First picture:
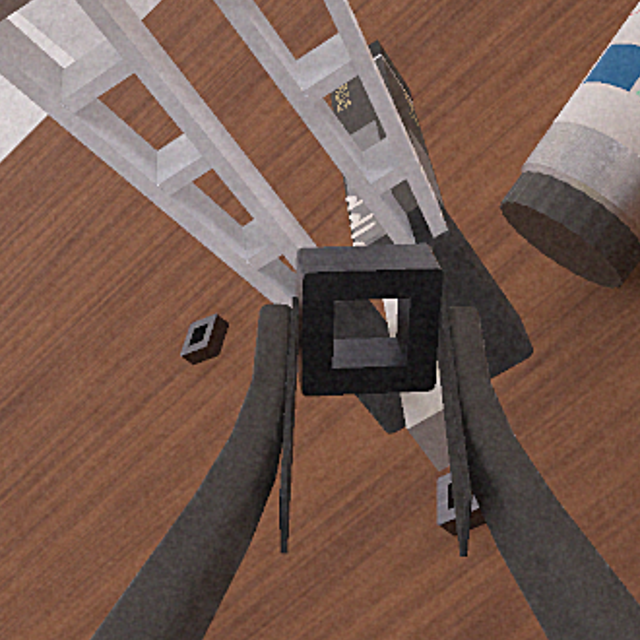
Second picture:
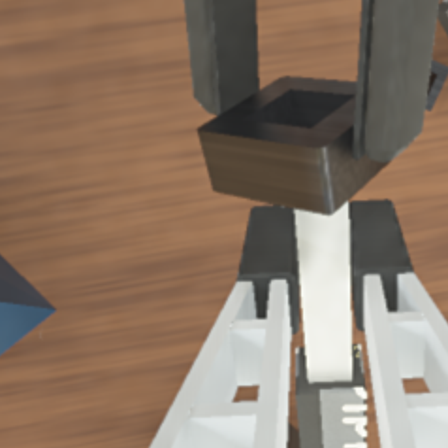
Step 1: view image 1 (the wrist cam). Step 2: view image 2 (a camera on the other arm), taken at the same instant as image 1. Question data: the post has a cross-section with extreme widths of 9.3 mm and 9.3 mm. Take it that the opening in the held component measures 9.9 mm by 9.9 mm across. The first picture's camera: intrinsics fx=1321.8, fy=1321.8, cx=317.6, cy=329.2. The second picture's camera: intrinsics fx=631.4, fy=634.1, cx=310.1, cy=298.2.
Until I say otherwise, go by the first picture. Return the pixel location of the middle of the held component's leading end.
(361, 306)
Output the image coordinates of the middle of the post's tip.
(450, 435)
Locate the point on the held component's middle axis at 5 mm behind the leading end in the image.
(367, 322)
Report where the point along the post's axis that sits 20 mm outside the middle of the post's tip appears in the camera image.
(469, 519)
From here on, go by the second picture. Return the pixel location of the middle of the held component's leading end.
(309, 170)
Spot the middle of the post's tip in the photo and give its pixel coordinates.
(316, 105)
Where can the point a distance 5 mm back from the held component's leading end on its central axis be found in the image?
(303, 133)
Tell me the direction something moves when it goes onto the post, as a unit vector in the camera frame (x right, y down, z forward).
[0.05, 0.79, 0.61]
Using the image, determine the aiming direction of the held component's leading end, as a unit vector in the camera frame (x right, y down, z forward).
[0.14, 0.79, 0.60]
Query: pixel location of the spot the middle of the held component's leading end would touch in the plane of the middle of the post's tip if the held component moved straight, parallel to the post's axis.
(310, 182)
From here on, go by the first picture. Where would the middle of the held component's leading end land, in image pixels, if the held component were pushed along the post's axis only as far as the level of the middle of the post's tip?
(360, 300)
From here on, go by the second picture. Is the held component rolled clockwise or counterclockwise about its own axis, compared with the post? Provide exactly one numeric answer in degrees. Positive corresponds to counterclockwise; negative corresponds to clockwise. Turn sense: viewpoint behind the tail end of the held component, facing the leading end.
-34.5
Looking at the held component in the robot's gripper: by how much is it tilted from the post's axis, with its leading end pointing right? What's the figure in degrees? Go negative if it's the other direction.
5.0
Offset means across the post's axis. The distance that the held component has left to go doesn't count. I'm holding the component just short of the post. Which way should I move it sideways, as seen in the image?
Right.
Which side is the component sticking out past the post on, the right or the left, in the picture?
left
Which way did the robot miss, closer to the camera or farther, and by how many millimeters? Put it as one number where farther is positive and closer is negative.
-26.6 mm
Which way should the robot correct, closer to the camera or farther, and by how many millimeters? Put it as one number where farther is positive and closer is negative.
+26.6 mm
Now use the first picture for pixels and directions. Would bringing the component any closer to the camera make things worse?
Yes
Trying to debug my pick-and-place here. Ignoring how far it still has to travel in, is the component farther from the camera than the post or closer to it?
Closer
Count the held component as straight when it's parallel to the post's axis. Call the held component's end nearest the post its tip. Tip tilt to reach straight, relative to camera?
1.7° toward the camera.
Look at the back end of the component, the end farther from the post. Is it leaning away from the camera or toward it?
Toward it
